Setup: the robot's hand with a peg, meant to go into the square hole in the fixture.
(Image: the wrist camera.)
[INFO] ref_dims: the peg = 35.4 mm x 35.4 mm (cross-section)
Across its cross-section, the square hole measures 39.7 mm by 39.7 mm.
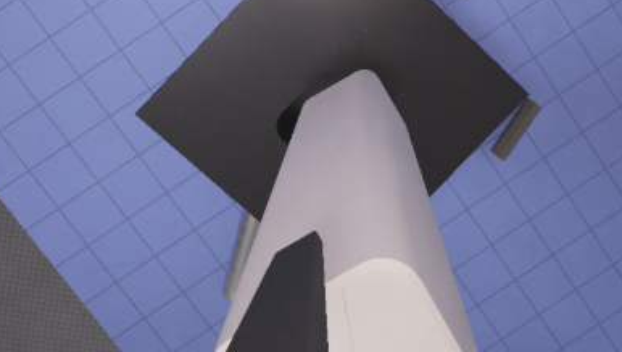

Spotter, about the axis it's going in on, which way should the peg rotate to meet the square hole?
Counterclockwise
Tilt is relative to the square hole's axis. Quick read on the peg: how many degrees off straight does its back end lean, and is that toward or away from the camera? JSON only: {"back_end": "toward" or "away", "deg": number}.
{"back_end": "toward", "deg": 5}
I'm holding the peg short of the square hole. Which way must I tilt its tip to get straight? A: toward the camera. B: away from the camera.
A
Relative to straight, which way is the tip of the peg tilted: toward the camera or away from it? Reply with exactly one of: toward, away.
away
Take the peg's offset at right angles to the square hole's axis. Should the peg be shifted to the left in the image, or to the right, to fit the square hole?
It should be shifted to the left.
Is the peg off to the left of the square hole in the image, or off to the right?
It's off to the right.
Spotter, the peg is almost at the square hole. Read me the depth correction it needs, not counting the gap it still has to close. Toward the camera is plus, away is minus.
-8.8 mm
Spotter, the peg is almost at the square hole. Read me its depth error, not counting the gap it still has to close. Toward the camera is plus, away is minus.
+8.8 mm
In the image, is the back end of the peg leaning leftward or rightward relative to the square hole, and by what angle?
Leftward, 3°
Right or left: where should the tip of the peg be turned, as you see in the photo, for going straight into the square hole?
left
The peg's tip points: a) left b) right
b
